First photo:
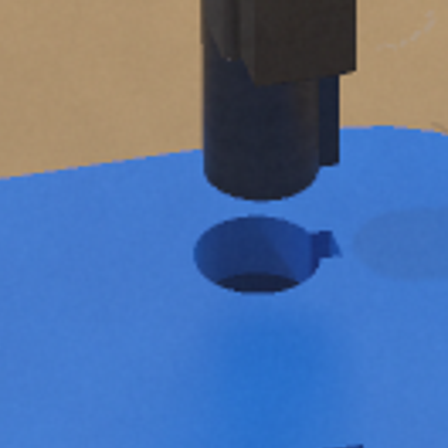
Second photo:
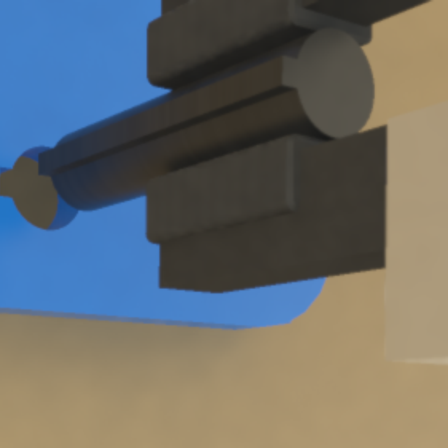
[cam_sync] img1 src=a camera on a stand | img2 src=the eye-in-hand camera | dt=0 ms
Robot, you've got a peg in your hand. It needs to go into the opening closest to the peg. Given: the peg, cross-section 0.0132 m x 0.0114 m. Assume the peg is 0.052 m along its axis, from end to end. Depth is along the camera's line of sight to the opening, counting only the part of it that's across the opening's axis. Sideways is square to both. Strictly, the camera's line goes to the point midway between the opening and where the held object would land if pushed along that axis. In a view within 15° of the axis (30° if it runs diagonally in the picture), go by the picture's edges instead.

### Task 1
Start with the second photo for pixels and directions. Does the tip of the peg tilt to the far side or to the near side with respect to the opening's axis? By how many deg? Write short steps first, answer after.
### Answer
If it were straight, the peg would be seen about 34° from end-on
It's seen about 33° from end-on
Its back end leans 34 - 33 = 1° to the near side, so its tip points to the far side
=> far side, 1°
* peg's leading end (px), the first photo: (260, 166)
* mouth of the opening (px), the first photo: (257, 254)
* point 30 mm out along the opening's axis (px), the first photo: (254, 17)
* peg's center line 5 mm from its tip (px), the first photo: (260, 127)
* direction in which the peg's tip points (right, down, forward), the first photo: [0.15, 0.82, 0.56]
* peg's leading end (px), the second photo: (84, 171)
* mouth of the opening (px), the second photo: (46, 188)
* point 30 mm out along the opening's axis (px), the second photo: (159, 148)
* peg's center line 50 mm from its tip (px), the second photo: (325, 87)
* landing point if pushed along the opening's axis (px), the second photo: (44, 185)
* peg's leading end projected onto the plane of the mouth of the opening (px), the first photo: (261, 256)
